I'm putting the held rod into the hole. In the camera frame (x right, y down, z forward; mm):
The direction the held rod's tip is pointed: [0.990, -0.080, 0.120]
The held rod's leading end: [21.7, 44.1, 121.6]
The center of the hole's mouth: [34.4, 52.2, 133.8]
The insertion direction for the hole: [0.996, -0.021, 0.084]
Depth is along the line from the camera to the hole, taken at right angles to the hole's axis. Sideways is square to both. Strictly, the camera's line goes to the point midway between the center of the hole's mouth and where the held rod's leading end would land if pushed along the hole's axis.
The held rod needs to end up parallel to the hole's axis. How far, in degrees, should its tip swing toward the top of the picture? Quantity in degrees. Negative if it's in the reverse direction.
-3.9
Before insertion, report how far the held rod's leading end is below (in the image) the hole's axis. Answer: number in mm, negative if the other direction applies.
-3.8
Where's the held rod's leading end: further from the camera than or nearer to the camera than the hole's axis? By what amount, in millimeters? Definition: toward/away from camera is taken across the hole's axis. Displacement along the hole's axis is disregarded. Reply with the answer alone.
Nearer, 13.4 mm
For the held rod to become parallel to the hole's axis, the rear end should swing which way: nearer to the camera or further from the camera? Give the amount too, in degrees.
Further, 0.7 degrees
